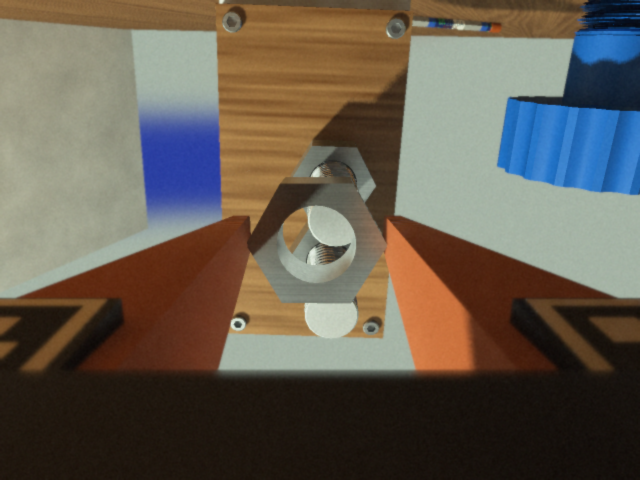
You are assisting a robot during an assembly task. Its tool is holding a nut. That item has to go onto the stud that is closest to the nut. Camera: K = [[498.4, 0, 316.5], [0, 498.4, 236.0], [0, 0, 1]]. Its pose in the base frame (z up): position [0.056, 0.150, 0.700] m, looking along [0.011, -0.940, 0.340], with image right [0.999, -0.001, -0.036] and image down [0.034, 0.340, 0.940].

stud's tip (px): x=336, y=219
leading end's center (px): x=317, y=231
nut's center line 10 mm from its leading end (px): x=316, y=241
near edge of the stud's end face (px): x=335, y=193
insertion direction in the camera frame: [0.00, -0.34, 0.94]

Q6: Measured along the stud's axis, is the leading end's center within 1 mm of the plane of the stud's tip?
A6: no
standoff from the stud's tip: 15.6 mm
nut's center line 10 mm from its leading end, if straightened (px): x=317, y=246
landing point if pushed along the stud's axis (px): x=317, y=211

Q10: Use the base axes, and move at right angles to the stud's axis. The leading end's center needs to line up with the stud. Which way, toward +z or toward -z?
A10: +z

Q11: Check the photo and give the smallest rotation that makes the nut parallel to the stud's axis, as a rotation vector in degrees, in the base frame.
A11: [7, 0, -2]

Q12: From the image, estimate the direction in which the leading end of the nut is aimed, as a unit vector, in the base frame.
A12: [0.03, -0.99, 0.13]

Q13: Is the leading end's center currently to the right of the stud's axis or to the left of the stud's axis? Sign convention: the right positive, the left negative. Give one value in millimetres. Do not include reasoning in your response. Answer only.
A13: -4.9

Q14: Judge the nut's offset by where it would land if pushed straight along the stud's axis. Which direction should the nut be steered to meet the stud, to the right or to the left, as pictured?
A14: It should be steered to the right.

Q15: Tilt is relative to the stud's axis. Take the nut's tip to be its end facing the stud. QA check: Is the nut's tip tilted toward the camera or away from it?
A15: The tip is tilted 7° away from the camera.

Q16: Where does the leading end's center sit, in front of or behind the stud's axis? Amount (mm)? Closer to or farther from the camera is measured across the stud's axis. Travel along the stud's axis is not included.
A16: 2.6 mm in front

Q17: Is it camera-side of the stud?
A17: Yes.
